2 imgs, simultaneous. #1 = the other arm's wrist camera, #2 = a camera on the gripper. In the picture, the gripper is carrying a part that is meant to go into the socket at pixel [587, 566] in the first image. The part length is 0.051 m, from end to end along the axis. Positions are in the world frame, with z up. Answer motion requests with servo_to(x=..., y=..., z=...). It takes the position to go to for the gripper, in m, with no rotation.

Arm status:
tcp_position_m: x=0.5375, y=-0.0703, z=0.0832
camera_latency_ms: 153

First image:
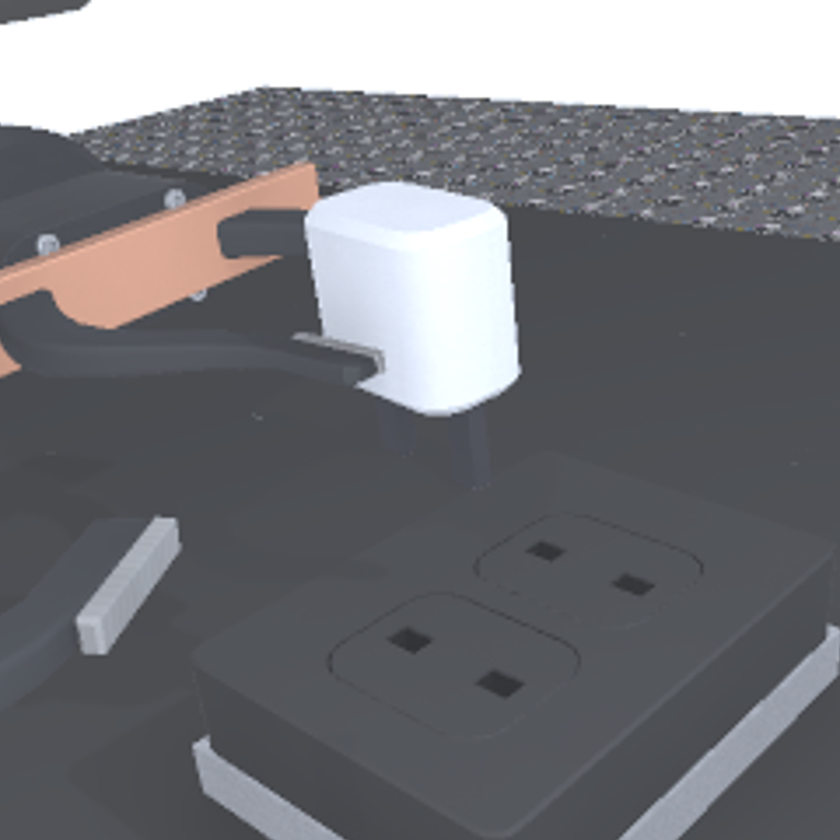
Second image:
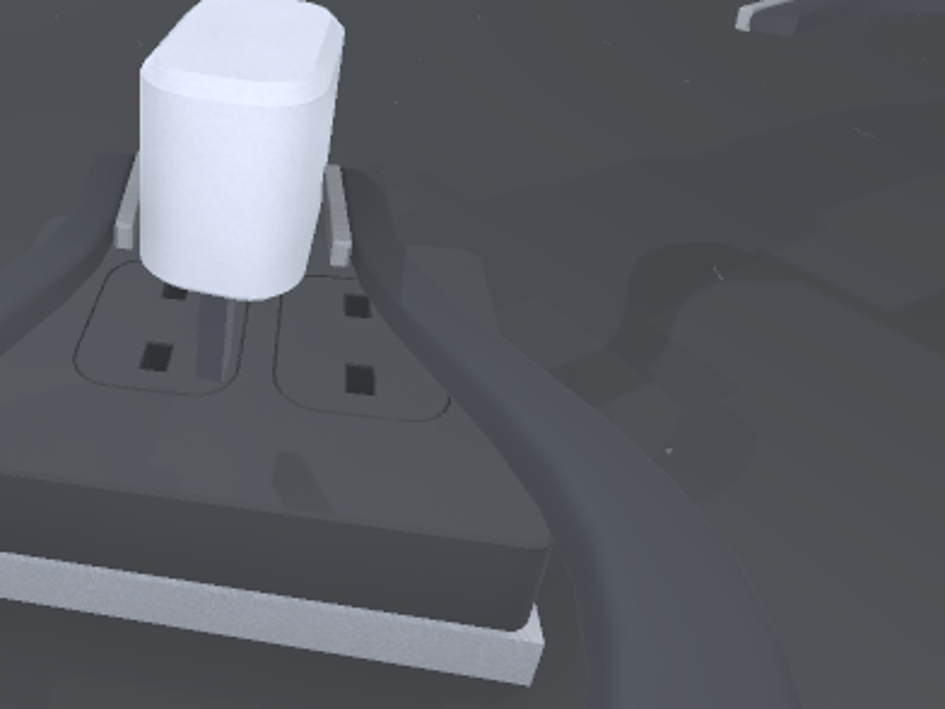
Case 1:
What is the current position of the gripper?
x=0.5375, y=-0.0703, z=0.0832

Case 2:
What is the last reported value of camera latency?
153 ms
